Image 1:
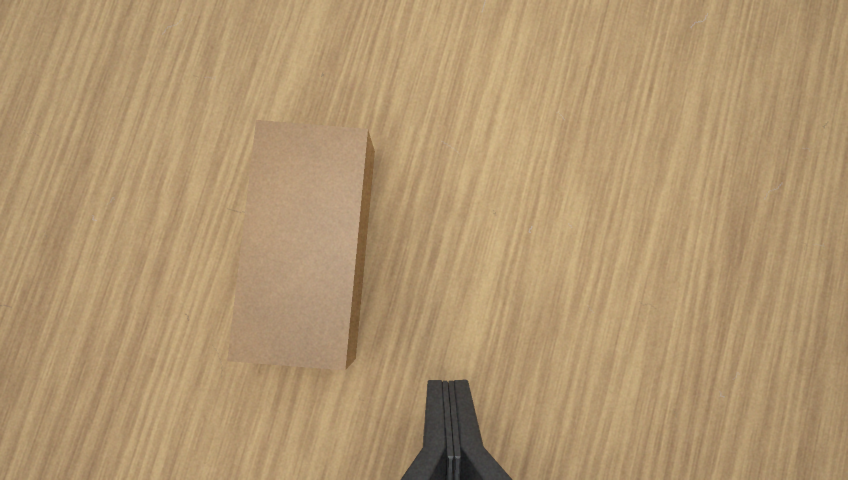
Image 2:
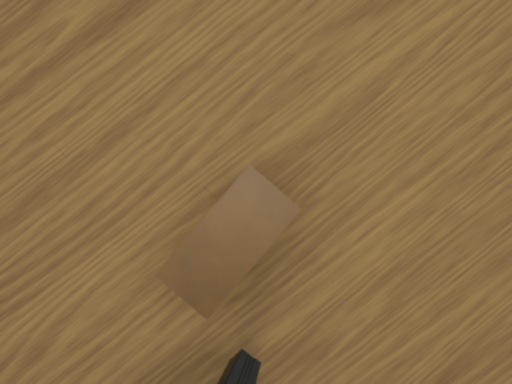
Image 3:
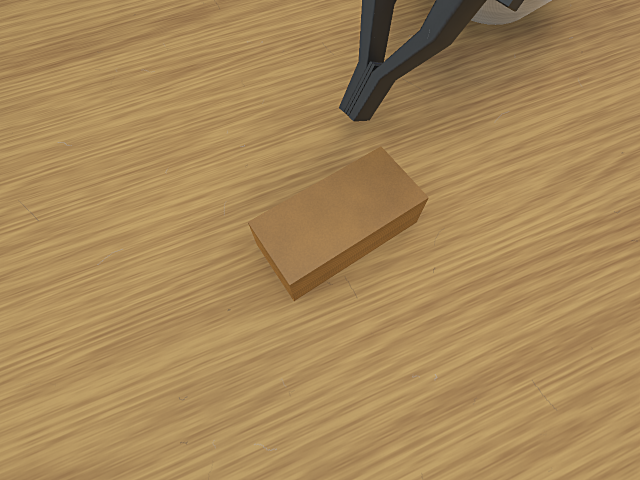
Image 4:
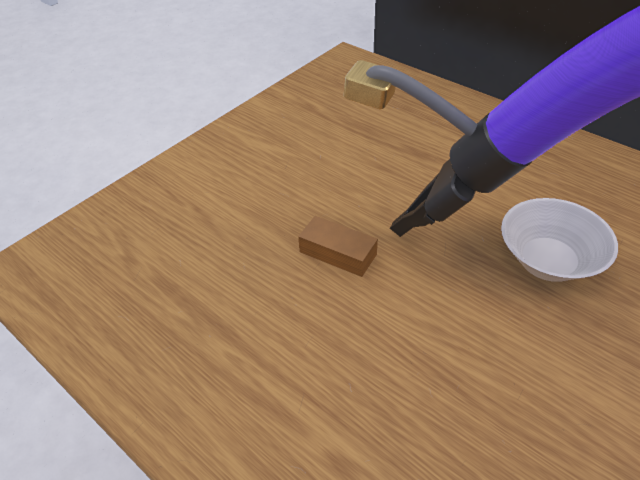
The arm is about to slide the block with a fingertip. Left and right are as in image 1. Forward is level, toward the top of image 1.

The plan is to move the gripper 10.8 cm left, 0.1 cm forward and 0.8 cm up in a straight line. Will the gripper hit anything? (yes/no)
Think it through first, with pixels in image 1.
Path of the gripper's tip: (447, 398) to (117, 401)
Height above the table: 1.5 cm to 2.3 cm
Nothing is in the way.
Answer: no
